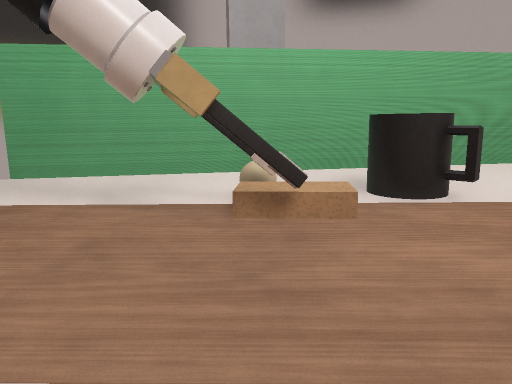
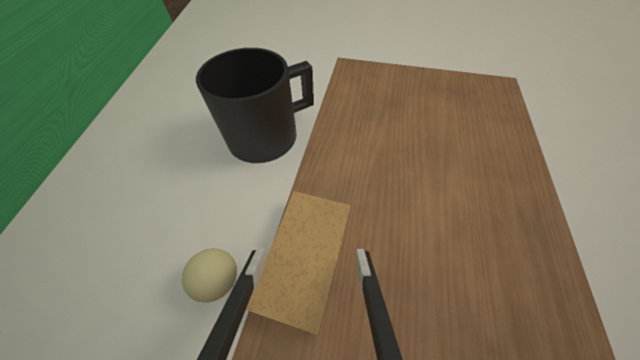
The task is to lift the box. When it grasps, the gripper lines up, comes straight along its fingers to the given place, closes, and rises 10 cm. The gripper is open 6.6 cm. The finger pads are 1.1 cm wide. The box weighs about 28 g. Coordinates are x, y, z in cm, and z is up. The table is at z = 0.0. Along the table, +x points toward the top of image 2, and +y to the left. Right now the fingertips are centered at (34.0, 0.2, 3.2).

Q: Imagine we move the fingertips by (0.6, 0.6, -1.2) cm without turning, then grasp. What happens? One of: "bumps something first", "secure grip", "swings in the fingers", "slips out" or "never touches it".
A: secure grip

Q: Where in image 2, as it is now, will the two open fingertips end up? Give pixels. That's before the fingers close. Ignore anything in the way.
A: (261, 253) and (346, 254)

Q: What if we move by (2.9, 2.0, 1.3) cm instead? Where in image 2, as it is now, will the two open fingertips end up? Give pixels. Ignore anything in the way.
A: (239, 213) and (327, 213)

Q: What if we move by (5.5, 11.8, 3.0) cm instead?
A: (110, 171) and (197, 171)
